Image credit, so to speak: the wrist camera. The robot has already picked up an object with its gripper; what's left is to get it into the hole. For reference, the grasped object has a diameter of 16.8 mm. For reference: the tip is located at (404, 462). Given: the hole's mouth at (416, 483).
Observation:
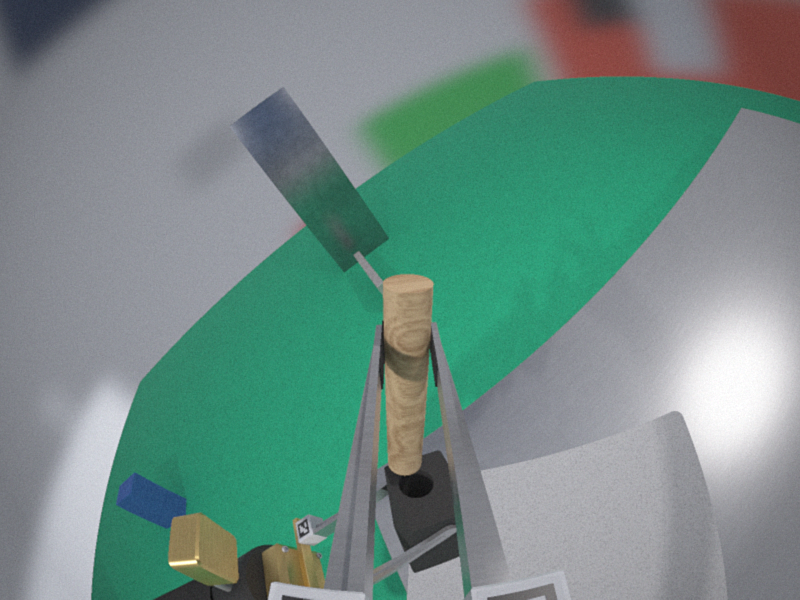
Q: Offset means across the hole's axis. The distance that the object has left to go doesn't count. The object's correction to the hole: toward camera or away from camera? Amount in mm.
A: Toward camera, 8 mm.

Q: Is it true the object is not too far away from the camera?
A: No

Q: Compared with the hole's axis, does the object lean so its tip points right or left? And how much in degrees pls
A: left, 3°

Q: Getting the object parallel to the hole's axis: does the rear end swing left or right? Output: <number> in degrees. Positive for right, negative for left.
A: -3
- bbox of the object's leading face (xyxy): [388, 449, 421, 475]
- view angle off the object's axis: 36°
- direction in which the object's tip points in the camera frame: [0.00, 0.91, 0.42]
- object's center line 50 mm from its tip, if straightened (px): (399, 390)
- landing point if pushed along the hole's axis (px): (405, 472)
